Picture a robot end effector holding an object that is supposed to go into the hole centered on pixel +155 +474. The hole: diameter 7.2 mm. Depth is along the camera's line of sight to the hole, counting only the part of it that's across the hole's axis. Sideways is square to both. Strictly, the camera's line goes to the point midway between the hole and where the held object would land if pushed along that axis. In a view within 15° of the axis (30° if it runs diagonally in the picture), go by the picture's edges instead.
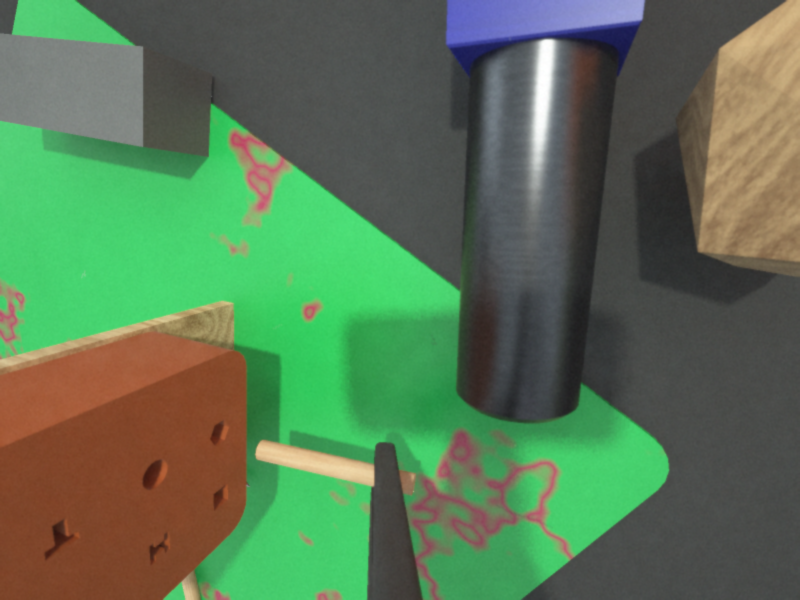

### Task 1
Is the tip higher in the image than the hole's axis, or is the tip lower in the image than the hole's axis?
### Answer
Higher
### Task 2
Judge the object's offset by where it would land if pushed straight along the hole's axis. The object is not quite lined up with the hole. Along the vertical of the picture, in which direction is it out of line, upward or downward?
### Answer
Upward
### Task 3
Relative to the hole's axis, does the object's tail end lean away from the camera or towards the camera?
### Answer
Away
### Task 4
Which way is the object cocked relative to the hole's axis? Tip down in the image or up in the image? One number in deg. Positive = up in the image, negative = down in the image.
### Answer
-5
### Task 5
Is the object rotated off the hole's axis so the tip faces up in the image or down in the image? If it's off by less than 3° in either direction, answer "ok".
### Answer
Down
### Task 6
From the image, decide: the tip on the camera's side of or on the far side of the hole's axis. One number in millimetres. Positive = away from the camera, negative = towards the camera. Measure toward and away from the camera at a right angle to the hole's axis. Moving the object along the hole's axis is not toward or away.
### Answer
+34
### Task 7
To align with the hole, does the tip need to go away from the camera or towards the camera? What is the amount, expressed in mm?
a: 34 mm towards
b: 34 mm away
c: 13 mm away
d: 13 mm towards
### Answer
a
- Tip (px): [260, 449]
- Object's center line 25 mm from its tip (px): [333, 466]
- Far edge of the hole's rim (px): [164, 476]
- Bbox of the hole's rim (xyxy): [142, 459, 167, 489]
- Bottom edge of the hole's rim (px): [147, 489]
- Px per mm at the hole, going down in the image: 4.7
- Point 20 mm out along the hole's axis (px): [221, 499]
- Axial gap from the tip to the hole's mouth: 4 mm
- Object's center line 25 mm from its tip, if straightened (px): [329, 472]
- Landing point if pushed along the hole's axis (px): [249, 446]
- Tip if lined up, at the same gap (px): [168, 479]
